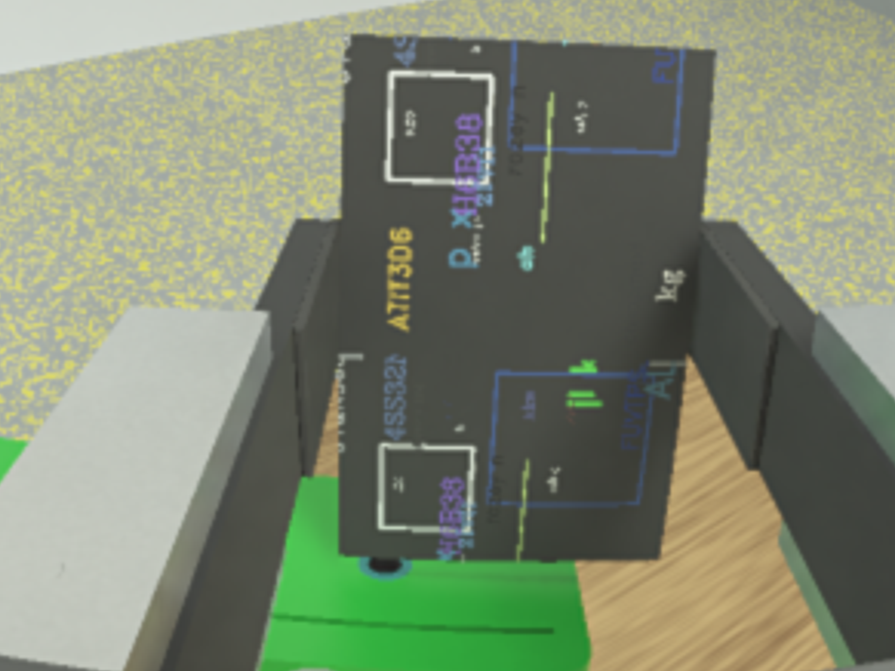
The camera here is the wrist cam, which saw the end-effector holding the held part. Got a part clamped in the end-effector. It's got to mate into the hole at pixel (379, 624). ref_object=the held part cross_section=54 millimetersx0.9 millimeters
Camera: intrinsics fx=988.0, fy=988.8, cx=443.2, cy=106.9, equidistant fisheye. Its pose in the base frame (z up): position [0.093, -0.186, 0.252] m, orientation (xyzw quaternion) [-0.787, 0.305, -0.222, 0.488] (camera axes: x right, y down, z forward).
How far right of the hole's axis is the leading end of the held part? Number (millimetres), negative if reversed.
18.8

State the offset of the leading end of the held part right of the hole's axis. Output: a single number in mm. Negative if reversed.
18.8

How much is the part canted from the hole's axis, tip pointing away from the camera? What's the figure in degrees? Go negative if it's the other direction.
-1

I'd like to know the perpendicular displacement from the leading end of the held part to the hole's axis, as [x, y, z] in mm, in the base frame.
[-23.8, 3.6, 4.1]

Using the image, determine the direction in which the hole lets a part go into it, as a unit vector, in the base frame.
[-0.19, -0.19, -0.96]

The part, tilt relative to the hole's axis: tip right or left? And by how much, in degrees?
1 degree right

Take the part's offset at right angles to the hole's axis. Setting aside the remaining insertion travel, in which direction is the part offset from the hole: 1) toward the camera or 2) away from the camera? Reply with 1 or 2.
2

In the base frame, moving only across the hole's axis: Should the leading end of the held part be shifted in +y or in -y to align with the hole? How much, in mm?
3.6 mm +y

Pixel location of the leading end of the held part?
[500, 561]

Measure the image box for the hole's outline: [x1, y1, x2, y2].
[210, 606, 549, 634]

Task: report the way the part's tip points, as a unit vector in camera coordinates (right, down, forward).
[-0.04, 0.99, 0.14]

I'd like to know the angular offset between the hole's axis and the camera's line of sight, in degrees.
50

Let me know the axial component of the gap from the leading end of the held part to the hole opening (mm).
3.0

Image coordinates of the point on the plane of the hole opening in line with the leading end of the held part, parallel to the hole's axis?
[499, 575]

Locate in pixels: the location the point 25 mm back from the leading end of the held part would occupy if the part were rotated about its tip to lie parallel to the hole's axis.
[513, 433]

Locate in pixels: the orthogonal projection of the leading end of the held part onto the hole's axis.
[379, 610]
